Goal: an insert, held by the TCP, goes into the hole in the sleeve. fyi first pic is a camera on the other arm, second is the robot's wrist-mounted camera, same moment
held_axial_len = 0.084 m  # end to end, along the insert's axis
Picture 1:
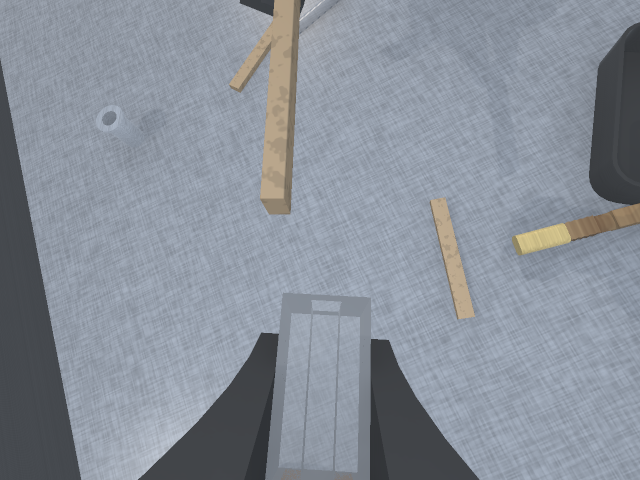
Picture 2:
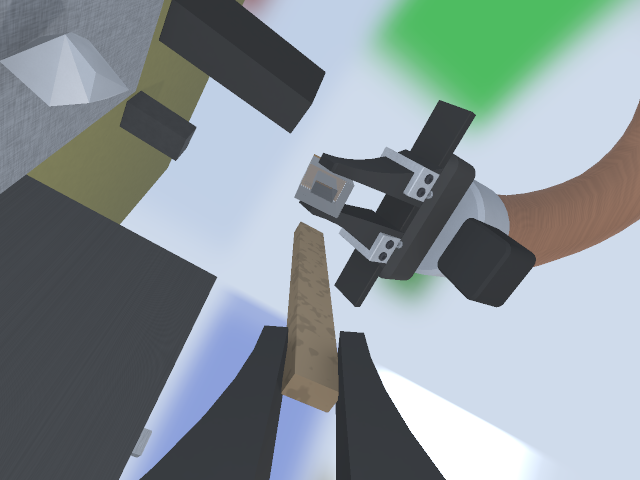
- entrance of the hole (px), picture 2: (324, 191)
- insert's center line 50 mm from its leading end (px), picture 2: (310, 299)
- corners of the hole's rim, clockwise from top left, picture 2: (316, 180), (337, 191), (331, 202), (310, 192)
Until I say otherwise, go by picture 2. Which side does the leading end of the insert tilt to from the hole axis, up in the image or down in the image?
up
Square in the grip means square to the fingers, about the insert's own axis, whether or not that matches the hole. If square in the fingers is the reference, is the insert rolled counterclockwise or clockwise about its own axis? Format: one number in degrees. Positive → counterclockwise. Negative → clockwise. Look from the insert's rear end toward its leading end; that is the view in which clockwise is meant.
-26
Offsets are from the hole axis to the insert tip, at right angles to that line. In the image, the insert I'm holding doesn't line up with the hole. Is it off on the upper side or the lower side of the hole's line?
lower
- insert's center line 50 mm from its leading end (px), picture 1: (285, 41)
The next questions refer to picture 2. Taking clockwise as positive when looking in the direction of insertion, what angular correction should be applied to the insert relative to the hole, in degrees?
-4°
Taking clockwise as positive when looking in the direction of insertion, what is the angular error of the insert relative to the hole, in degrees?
4°
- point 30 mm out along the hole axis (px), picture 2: (322, 207)
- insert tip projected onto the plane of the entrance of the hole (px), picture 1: (265, 302)
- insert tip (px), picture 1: (276, 206)
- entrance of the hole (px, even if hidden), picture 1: (326, 306)
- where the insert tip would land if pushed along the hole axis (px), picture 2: (311, 217)
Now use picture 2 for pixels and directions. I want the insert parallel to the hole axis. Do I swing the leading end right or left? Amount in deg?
right, 3°
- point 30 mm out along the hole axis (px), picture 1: (332, 186)
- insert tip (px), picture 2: (308, 233)
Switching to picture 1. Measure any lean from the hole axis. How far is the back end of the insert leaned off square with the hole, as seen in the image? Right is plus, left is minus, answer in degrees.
-2°
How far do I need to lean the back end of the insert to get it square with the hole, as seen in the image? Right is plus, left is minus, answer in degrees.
2°
